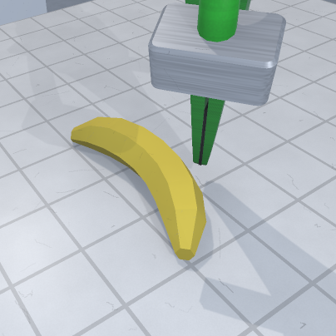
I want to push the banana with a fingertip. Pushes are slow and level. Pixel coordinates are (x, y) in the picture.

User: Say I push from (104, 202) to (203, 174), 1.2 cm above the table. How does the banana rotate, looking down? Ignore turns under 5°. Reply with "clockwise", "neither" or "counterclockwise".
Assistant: counterclockwise
